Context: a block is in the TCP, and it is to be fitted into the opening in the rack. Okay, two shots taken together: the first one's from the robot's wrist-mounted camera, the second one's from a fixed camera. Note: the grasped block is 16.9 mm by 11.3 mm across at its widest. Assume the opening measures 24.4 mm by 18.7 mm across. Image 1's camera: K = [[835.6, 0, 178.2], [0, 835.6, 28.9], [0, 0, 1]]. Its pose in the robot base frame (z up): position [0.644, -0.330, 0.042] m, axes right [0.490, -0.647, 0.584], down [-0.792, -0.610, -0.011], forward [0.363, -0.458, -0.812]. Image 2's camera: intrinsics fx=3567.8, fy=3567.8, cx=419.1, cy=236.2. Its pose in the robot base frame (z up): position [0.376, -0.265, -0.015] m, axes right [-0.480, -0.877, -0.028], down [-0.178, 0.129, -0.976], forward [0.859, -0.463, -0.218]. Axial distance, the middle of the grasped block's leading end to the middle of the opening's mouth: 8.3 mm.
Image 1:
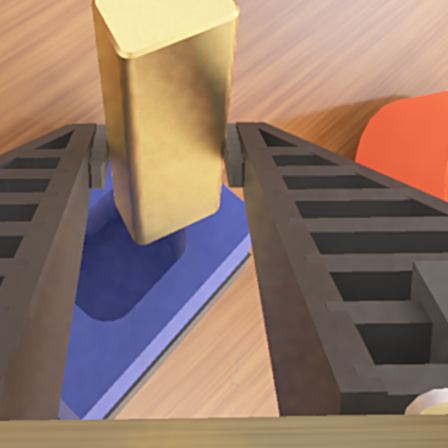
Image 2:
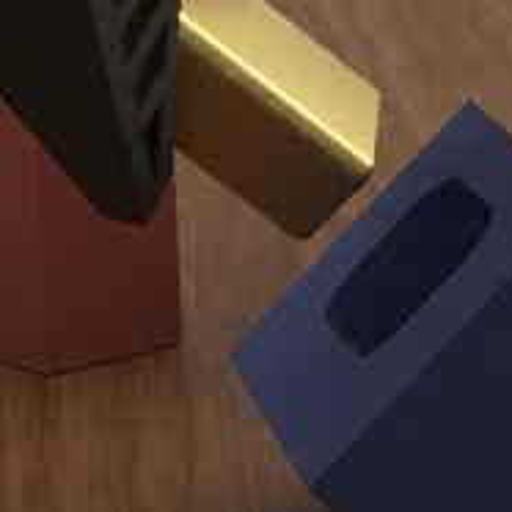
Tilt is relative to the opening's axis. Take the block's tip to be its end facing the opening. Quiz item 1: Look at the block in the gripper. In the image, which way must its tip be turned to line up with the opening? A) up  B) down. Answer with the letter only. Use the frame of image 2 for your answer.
B
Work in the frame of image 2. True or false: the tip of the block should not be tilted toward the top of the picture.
True
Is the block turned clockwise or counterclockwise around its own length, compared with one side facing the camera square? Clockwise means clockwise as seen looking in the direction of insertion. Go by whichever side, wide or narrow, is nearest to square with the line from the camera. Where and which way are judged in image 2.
Clockwise
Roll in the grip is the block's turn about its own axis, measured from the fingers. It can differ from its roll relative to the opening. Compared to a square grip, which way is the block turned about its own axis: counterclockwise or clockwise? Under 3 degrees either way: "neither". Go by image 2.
Counterclockwise
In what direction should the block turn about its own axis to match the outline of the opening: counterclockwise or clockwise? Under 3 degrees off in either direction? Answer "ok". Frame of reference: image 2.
Counterclockwise
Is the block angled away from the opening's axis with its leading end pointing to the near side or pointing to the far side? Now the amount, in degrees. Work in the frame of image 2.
2 degrees to the far side
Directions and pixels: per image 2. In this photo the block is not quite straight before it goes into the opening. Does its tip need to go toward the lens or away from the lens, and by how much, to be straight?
Toward the lens, 2°
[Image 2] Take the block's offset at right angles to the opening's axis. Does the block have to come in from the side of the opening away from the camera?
Yes
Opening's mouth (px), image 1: (117, 249)
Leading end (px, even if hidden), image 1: (166, 203)
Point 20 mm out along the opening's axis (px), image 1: (121, 205)
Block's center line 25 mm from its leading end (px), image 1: (166, 132)
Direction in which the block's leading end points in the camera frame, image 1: [-0.01, 0.61, 0.79]
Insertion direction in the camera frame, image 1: [-0.09, 0.58, 0.81]
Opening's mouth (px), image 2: (406, 265)
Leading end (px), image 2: (342, 168)
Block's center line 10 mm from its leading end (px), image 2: (261, 106)
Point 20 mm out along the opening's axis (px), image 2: (253, 123)
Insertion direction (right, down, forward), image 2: [0.70, 0.65, 0.28]
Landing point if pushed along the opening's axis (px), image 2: (403, 225)
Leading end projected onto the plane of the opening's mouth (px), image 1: (163, 221)
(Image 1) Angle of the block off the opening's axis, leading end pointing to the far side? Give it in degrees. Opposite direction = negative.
-2
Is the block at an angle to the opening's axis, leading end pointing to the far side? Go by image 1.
No
